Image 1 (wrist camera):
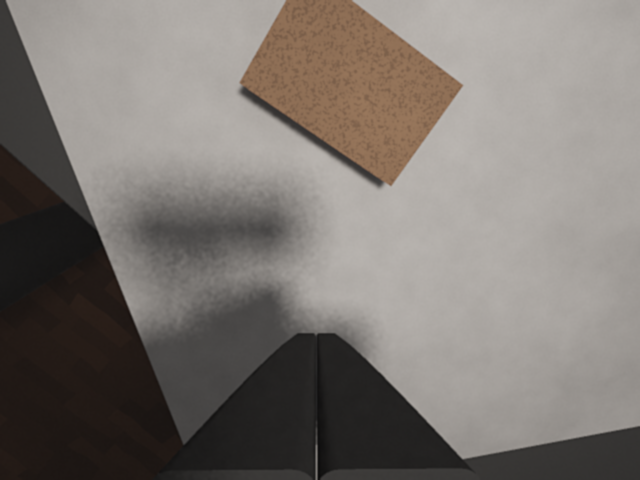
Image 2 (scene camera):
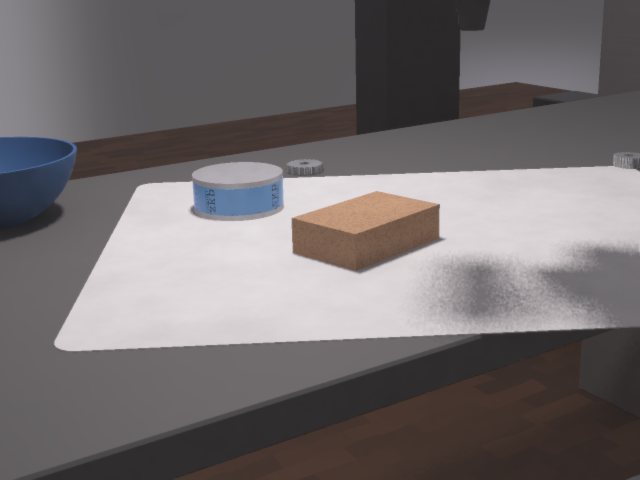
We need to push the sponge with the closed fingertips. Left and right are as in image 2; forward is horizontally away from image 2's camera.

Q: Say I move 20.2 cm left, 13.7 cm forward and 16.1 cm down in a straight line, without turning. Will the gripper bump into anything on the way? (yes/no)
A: yes
